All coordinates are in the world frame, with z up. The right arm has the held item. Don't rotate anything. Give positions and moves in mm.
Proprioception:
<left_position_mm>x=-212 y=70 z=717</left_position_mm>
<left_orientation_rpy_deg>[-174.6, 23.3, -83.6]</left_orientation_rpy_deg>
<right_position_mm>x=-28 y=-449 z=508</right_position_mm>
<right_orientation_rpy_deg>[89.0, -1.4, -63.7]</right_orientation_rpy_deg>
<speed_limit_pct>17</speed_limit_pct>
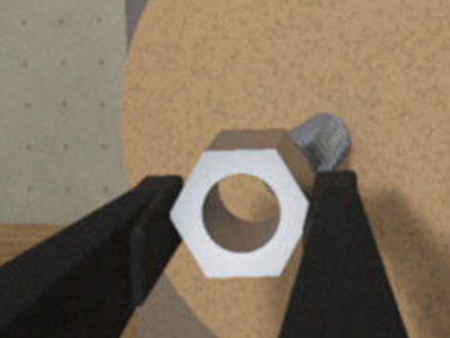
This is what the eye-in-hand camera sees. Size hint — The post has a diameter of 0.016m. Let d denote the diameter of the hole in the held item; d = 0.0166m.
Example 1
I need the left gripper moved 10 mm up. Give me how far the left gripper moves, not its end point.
x=0 y=0 z=10
